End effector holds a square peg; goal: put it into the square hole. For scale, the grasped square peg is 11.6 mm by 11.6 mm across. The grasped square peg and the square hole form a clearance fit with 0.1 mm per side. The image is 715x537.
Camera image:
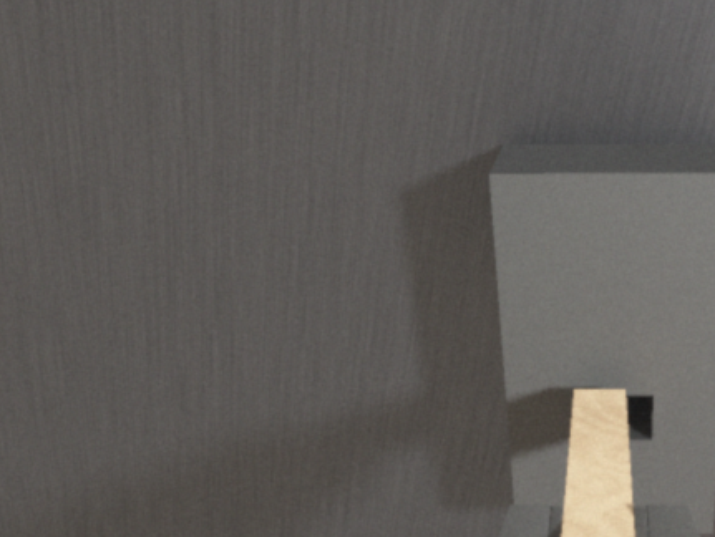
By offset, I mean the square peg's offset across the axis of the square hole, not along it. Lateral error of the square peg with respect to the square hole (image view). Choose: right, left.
Left

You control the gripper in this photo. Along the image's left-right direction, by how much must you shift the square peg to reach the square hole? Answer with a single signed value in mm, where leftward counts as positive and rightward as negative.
-6.7 mm

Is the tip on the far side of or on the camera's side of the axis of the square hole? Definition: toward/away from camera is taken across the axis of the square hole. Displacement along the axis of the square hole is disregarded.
camera's side

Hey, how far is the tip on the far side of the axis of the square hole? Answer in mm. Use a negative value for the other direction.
-4.8

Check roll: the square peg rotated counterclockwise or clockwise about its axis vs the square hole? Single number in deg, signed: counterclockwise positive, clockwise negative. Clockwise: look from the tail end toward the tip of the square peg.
0

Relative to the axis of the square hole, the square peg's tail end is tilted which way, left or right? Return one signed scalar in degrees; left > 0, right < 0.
0

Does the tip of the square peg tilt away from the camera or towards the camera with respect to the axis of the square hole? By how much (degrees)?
away, 5°

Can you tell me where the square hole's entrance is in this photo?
(628, 417)

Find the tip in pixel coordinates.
(599, 413)

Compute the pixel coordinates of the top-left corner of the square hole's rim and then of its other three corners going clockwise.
(603, 395), (653, 395), (652, 439), (604, 439)

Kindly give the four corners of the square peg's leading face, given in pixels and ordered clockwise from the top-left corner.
(574, 389), (625, 389), (624, 437), (575, 437)

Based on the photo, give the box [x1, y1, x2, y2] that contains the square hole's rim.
[603, 395, 653, 439]

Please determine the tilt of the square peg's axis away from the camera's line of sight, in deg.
21°

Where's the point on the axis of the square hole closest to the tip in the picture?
(629, 432)

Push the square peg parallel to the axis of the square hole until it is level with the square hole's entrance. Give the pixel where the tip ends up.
(600, 400)

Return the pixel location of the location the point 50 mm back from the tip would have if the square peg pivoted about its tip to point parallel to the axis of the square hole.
(597, 534)
